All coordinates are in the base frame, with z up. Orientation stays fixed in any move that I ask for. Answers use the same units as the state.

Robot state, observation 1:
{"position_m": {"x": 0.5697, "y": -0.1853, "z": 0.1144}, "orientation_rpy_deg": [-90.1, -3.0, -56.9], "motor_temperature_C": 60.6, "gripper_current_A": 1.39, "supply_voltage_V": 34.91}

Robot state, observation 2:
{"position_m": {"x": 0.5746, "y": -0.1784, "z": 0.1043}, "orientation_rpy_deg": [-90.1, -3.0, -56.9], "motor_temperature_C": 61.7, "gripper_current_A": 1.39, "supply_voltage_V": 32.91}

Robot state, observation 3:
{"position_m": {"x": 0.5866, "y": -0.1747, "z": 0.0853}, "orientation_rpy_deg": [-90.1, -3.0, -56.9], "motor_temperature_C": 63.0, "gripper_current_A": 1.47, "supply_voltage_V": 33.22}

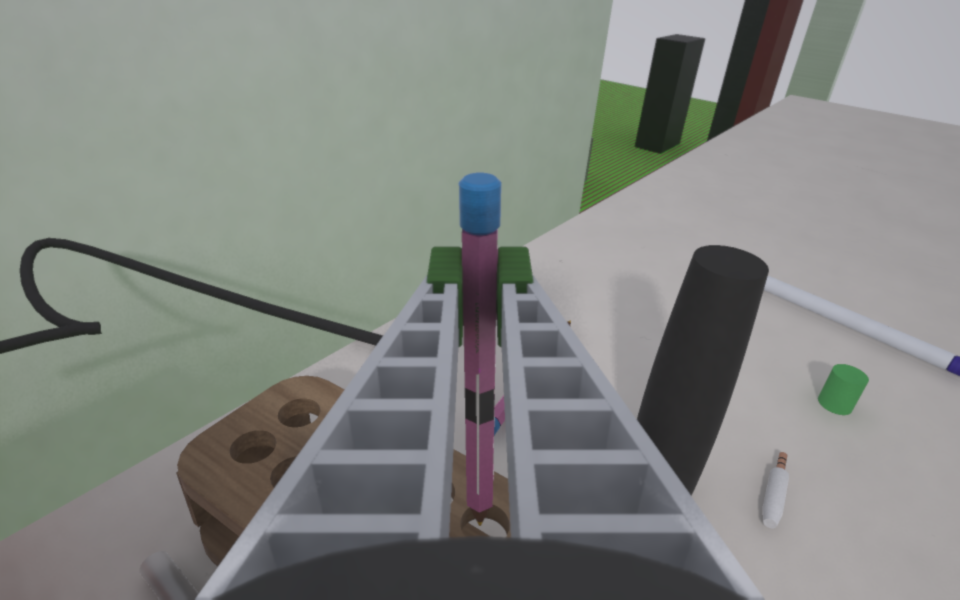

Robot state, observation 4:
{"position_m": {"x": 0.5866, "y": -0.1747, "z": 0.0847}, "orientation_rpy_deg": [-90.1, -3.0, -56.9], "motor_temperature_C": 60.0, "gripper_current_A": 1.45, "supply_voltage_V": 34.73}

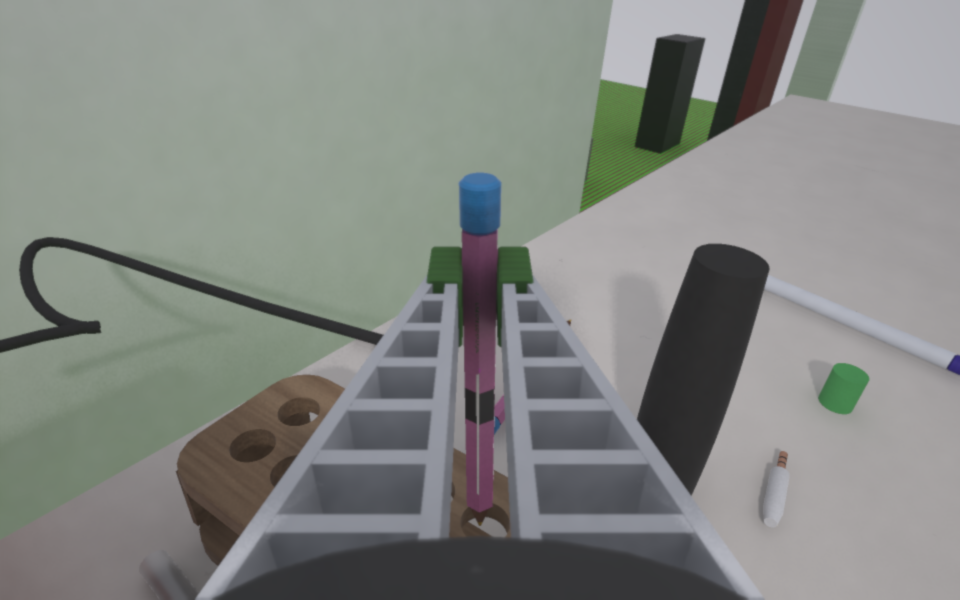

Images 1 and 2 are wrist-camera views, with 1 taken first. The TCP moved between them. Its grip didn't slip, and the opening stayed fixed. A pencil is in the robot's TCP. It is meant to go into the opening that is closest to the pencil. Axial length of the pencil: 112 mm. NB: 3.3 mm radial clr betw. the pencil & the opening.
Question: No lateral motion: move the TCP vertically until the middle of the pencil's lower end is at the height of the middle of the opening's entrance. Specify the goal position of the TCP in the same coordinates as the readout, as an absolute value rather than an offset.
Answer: {"x": 0.5866, "y": -0.1747, "z": 0.0836}

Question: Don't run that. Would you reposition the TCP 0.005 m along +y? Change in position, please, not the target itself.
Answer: {"x": 0.0000, "y": 0.0050, "z": 0.0000}
